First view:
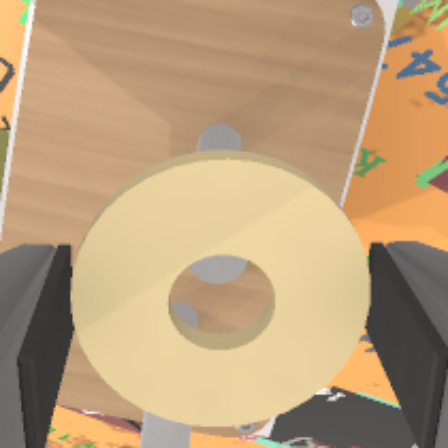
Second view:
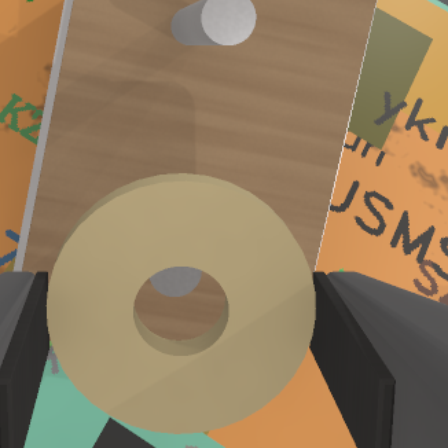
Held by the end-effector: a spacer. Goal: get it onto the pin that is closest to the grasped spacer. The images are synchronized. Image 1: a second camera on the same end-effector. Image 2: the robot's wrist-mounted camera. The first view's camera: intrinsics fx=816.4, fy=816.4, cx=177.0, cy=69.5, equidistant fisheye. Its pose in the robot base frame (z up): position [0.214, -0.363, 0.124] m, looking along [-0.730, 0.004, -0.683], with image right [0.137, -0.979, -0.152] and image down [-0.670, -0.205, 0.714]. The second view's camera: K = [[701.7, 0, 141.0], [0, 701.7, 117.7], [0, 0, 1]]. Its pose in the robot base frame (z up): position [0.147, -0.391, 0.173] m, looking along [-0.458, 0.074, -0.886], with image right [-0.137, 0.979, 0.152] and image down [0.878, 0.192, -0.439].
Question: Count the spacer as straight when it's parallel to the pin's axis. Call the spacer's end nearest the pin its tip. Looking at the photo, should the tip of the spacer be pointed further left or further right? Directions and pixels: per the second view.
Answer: It should be pointed further left.
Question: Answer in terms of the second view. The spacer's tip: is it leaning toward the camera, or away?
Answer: toward
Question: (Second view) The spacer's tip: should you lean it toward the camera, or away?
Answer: away
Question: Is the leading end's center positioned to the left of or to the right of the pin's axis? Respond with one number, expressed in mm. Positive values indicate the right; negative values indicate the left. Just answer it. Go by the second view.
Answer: -1
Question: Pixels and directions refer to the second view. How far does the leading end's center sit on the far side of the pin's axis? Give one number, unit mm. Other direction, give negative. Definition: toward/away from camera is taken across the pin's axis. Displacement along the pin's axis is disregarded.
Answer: +1
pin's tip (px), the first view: (217, 257)
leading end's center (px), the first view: (220, 288)
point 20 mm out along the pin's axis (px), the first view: (215, 334)
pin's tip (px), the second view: (175, 271)
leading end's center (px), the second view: (179, 297)
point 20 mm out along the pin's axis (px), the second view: (191, 320)
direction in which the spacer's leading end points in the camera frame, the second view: [0.00, -0.17, 0.98]
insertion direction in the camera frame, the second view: [-0.05, -0.10, 0.99]
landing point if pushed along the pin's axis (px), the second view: (172, 275)
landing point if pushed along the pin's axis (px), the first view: (220, 253)
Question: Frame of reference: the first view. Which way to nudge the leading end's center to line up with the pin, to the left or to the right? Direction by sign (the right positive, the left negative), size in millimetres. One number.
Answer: 0
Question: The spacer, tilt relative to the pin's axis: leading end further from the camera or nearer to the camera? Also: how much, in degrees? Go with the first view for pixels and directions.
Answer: further, 4°
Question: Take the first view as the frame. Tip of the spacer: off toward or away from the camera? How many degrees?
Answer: Away, 4°
